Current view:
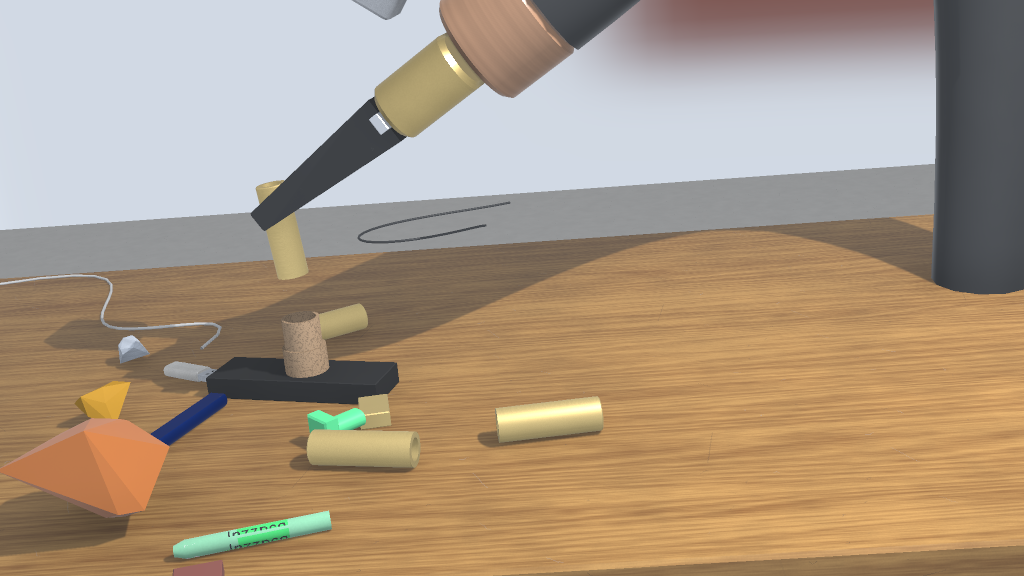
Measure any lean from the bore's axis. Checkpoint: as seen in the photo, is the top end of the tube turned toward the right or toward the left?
left
